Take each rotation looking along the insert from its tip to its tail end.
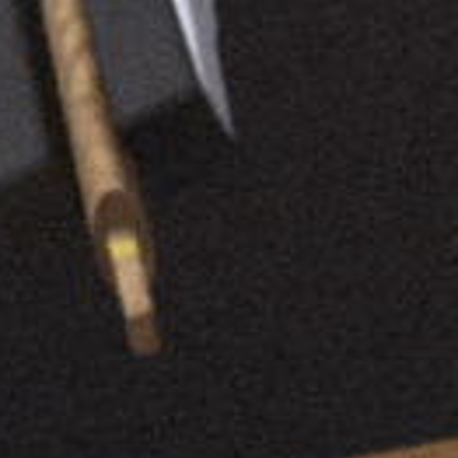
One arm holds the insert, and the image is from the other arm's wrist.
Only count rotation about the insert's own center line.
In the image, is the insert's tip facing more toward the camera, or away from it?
Toward

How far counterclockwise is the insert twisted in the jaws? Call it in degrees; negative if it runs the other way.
-16.6

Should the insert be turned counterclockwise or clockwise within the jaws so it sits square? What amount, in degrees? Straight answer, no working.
16.6° counterclockwise
